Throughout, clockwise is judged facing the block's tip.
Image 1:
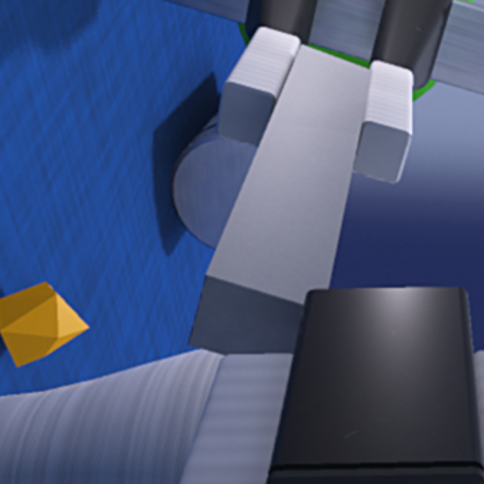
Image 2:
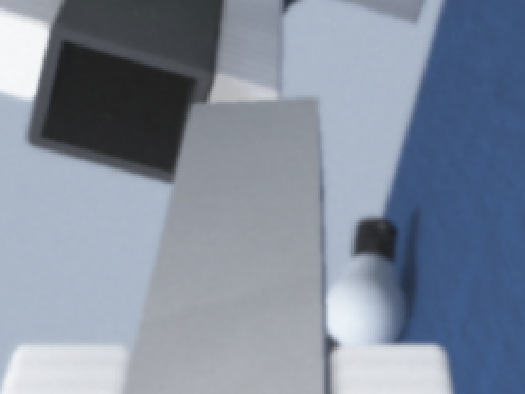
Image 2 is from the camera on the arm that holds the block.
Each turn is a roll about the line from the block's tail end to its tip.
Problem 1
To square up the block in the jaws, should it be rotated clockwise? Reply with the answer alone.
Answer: No
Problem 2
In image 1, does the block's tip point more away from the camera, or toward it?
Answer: Toward
